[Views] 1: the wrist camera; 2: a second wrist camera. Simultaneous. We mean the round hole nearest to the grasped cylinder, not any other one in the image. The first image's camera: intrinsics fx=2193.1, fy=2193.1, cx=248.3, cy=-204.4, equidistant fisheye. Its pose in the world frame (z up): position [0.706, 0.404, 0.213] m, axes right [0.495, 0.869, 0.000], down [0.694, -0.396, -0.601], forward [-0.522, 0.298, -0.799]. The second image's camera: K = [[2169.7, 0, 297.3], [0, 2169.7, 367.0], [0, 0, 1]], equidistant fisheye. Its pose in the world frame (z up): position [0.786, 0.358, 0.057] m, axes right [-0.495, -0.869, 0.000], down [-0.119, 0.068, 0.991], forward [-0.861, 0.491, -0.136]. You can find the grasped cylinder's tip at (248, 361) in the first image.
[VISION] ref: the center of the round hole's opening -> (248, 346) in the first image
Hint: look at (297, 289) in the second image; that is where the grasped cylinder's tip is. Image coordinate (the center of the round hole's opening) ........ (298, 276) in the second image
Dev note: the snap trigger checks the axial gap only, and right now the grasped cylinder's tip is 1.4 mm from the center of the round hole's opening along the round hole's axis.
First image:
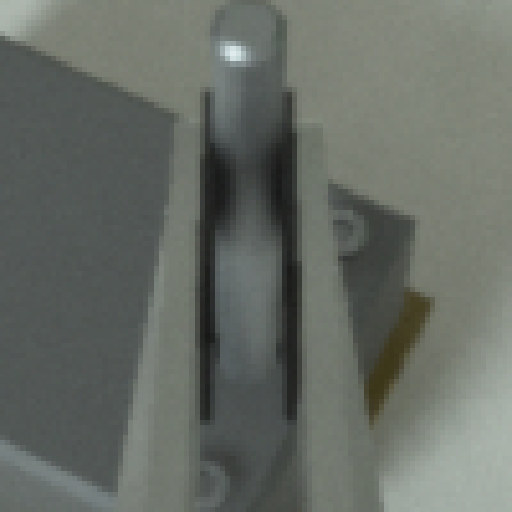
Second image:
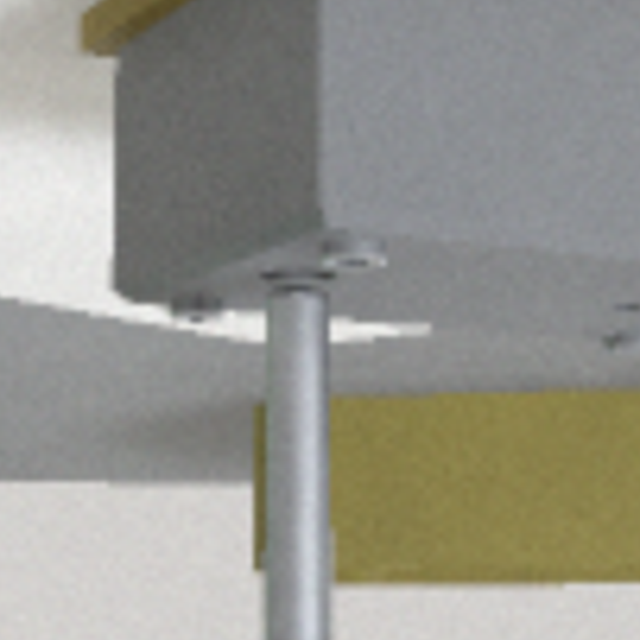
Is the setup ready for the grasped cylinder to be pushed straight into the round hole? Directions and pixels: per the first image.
Not yet. Move the grasped cylinder 2.0 mm away from the camera. Then push it straight in.
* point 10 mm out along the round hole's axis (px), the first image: (248, 303)
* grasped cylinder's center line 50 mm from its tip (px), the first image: (248, 94)
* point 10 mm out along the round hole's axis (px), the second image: (298, 401)
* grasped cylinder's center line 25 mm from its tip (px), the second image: (297, 610)
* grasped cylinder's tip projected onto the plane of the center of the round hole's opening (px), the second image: (297, 272)
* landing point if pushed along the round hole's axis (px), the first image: (248, 367)
